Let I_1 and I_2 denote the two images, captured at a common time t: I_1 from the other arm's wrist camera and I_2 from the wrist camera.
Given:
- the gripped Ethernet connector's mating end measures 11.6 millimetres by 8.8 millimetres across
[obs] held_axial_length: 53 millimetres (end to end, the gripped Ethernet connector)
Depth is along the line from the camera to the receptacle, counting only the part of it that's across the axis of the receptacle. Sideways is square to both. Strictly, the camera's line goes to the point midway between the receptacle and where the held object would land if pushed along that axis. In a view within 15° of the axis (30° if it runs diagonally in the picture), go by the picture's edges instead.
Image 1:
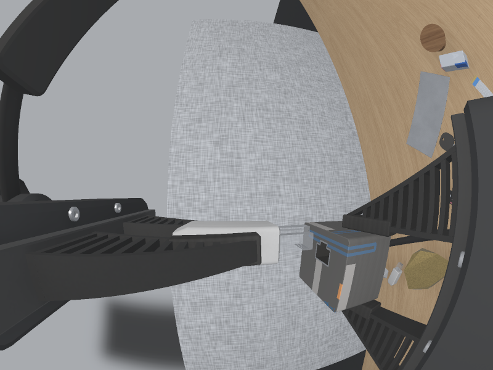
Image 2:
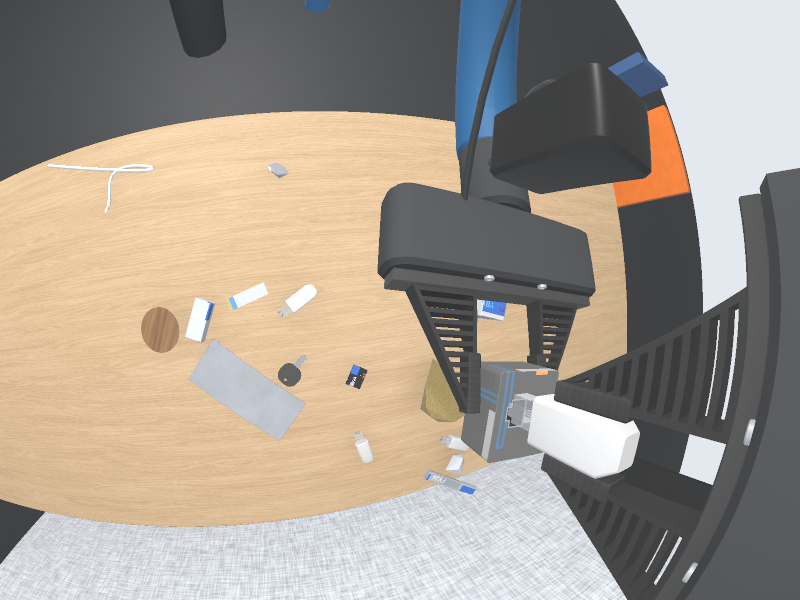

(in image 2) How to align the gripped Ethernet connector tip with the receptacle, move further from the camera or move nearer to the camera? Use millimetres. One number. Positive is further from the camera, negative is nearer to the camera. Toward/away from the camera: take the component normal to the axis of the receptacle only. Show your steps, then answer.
Image 2: leading end at [518, 407], receptacle at [517, 413]
Image 1: leading end at [307, 238], receptacle at [322, 254]
Let g be the gap along the axis, d the offset away from image 2's camera, and s the offset downward in image 2
s ≈ -2.4 mm
In image 2 it looks -0.5 mm out along the axis: 0.68 g + 0.74 d + 0.01 s = -0.5
In image 1 it looks -7.4 mm across the axis (down is positive): 0.7 d - 0.71 s = -7.4
Solving: g = 13.5 mm, d = -13.0 mm
=> 13.0
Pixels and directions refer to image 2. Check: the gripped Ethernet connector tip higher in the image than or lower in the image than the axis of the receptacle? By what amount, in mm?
Higher, 2.4 mm
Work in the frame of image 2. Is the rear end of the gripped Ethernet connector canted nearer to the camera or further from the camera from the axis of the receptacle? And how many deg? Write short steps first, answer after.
Leading end at [518, 407]
50 mm back along its center line: [622, 449]
If it were straight, that would be at [619, 452]
The difference has a component of 0.9 px further from the camera
At about 1.48 px/mm, that's 0.9 / 1.48 = 0.6 mm
Its rear end leans asin(0.6 / 50) = 1° that way, so its leading end points nearer to the camera
=> Further, 1°
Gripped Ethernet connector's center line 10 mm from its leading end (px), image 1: [284, 239]
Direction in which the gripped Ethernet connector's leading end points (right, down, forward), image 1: [0.99, 0.02, 0.16]
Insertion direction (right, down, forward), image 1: [0.99, 0.04, 0.15]
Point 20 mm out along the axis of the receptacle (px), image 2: [546, 427]
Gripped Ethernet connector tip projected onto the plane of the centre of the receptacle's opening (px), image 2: [500, 399]
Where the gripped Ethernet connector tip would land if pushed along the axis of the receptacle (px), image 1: [333, 236]
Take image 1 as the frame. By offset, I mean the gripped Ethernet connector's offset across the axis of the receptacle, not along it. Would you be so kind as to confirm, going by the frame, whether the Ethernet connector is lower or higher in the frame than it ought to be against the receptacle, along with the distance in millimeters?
Higher, 7.9 mm
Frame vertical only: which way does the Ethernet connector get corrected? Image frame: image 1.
Toward the bottom
